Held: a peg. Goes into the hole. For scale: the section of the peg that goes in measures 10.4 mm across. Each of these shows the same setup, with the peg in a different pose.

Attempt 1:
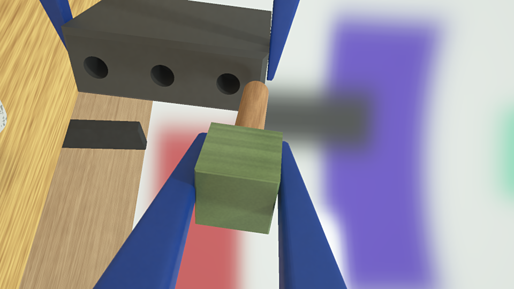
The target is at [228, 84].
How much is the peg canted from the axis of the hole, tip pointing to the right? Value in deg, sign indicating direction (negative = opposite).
2.2
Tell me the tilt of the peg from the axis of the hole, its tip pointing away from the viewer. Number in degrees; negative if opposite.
0.1
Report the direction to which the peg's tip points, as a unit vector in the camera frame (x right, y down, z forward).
[0.09, -0.61, 0.79]

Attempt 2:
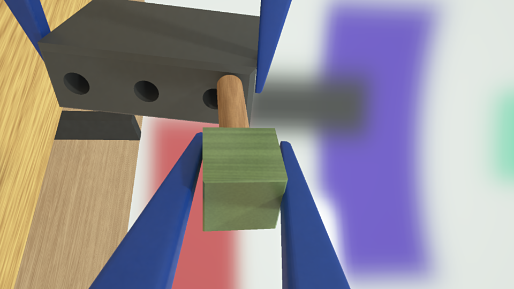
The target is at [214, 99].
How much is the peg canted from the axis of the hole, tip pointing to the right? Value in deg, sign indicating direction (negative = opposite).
-9.0
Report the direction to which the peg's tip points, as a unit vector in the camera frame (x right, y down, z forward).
[-0.12, -0.66, 0.74]

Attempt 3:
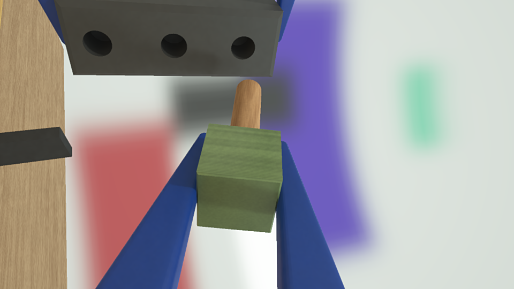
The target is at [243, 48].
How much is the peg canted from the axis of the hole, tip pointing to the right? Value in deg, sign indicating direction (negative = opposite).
12.3
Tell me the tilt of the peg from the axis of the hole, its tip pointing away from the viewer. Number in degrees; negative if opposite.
6.5
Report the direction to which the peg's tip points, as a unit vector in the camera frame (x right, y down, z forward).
[0.03, -0.63, 0.78]

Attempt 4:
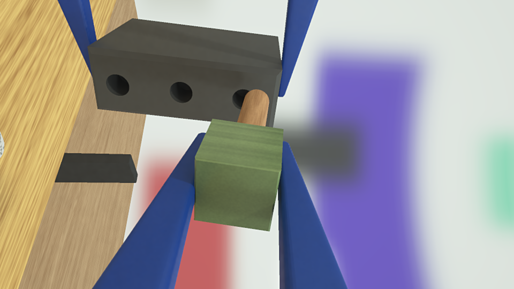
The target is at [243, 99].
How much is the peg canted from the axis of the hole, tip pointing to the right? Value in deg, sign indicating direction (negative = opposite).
4.2
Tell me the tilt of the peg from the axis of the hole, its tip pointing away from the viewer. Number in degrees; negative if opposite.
0.6
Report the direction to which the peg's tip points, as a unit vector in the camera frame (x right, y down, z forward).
[0.09, -0.52, 0.85]
